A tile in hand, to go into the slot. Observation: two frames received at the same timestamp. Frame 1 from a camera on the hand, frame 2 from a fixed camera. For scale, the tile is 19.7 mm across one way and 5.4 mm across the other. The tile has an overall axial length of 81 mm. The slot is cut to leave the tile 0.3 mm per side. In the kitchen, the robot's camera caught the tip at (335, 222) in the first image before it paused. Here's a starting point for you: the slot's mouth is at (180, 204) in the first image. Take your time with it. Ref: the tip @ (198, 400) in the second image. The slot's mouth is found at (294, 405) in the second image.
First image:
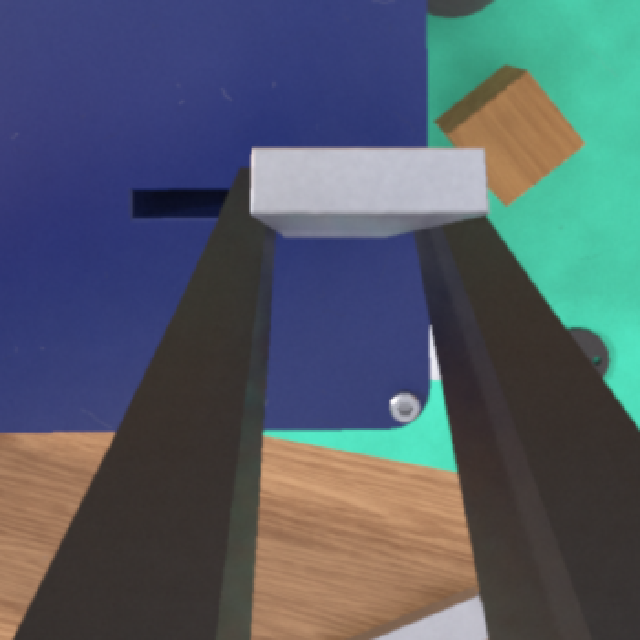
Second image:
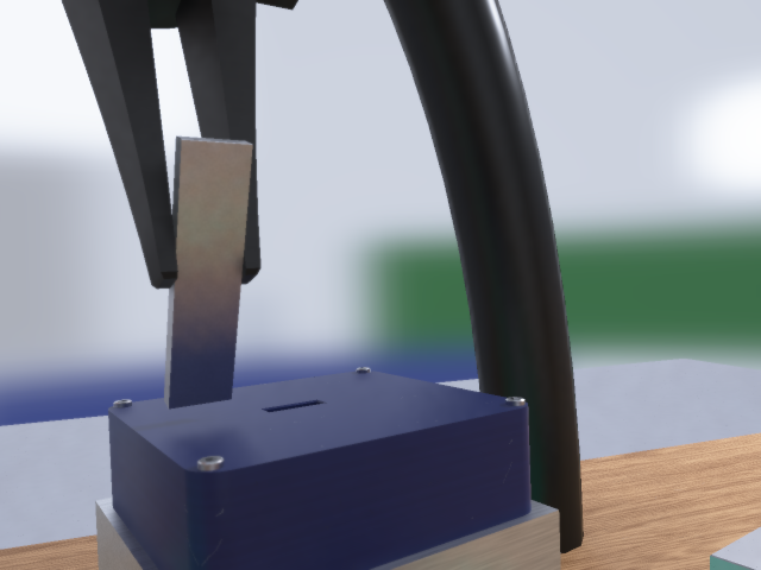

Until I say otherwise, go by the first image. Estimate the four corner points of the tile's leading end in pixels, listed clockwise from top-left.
(285, 208), (384, 208), (385, 236), (285, 236)
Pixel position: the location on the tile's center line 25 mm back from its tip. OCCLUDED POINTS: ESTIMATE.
(340, 215)
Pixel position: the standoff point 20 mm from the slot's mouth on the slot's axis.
(157, 236)
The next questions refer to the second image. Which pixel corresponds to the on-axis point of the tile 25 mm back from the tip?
(202, 327)
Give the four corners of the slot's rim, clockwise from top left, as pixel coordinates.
(262, 408), (316, 400), (324, 402), (270, 411)
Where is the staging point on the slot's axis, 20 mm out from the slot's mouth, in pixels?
(291, 346)
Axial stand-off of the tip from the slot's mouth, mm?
6.2 mm
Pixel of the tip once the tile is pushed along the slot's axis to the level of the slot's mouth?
(199, 419)
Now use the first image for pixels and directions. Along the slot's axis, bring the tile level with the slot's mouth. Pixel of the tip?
(334, 213)
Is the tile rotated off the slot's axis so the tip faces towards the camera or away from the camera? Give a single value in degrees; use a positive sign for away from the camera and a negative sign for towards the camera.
19
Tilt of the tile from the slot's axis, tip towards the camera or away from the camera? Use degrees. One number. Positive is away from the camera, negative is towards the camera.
19
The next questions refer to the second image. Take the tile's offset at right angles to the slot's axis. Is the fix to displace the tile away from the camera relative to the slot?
Yes
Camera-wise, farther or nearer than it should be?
Nearer
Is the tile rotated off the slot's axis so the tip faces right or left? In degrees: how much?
7 deg left
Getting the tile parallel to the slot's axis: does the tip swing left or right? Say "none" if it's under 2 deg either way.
right
